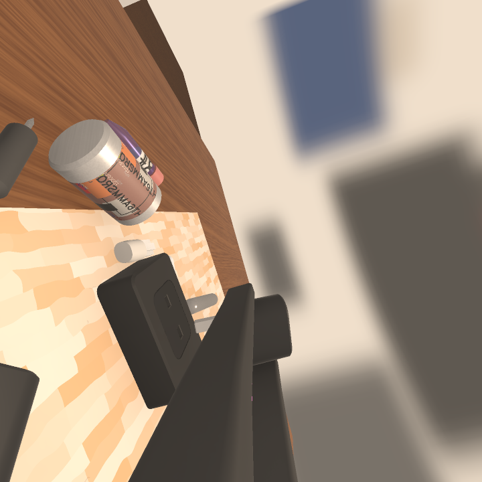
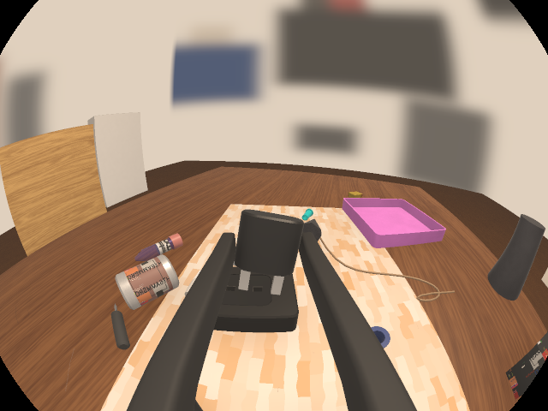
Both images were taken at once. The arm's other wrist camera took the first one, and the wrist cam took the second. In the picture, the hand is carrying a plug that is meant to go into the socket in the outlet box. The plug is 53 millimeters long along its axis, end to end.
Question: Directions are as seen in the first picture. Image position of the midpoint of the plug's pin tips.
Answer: (198, 344)

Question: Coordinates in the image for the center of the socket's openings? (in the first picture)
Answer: (174, 317)

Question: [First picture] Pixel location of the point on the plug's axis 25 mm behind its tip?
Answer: (240, 334)

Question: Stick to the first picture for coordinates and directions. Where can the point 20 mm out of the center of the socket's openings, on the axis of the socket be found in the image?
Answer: (203, 308)

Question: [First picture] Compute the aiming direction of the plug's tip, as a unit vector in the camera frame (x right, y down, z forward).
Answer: [-0.97, 0.16, -0.18]

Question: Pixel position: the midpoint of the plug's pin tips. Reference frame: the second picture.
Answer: (259, 291)

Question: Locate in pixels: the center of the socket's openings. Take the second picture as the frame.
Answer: (244, 288)

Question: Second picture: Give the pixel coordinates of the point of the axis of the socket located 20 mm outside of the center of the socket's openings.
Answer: (242, 270)

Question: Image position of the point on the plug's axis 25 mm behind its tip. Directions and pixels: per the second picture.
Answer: (265, 258)

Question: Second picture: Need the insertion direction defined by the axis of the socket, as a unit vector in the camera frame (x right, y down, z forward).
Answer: [-0.01, 0.93, 0.37]

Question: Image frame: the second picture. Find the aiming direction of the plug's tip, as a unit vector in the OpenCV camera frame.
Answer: [-0.18, 0.98, 0.09]

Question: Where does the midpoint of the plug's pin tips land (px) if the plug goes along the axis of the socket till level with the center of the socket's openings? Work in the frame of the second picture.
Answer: (260, 305)

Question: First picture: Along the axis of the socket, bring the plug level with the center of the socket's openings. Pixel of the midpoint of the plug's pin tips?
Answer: (173, 351)

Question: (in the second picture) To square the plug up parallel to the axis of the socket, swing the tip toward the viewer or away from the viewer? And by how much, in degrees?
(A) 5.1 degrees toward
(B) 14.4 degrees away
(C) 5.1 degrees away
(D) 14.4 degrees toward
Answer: B

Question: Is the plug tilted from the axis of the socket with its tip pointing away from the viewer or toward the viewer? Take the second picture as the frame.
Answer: toward

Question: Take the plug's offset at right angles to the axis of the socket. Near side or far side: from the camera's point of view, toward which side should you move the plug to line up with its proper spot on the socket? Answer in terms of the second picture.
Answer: Far side

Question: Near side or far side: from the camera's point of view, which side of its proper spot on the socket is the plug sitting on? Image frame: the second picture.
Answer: Near side

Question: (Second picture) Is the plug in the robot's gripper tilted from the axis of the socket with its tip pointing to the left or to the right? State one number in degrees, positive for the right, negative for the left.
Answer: -12.3

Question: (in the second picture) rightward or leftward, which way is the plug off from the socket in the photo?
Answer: rightward

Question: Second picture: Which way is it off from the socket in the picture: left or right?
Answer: Right
